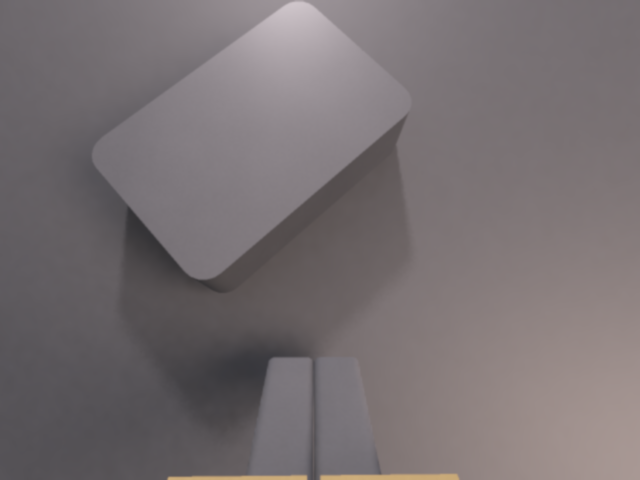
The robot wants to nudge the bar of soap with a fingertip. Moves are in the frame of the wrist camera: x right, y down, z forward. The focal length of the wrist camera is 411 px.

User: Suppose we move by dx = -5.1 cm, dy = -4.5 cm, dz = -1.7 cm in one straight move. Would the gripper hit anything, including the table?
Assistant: No.
